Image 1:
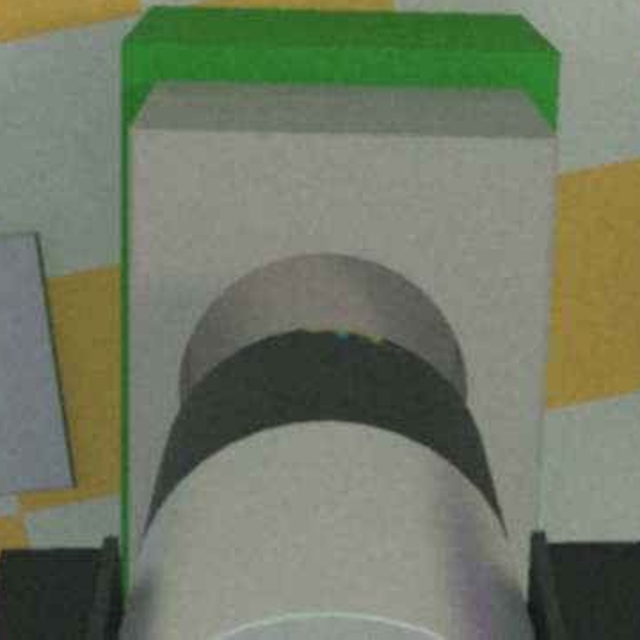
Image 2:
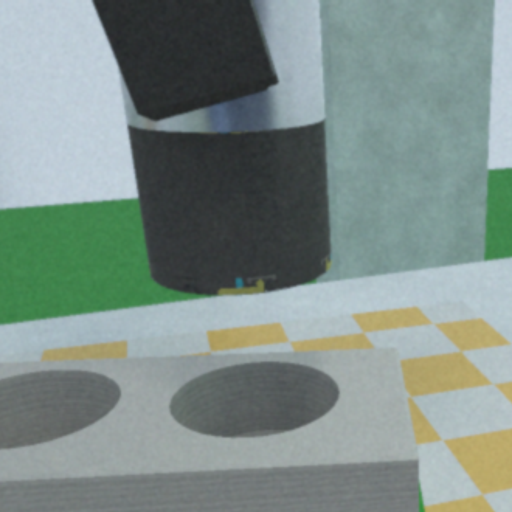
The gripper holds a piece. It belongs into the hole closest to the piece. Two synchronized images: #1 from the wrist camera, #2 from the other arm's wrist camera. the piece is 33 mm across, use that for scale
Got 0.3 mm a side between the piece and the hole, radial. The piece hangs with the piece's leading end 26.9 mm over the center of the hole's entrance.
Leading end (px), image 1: (324, 483)
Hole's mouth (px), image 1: (322, 392)
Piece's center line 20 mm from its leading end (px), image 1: (325, 570)
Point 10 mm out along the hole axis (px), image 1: (323, 423)
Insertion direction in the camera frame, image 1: [0.00, -0.20, 0.98]
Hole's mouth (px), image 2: (256, 395)
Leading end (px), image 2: (243, 267)
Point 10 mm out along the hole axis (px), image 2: (251, 350)
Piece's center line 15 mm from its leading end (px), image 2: (234, 186)
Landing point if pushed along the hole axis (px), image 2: (256, 395)
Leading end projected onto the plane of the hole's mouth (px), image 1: (322, 392)
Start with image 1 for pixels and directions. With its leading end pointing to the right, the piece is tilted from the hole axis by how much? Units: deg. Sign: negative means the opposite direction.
0
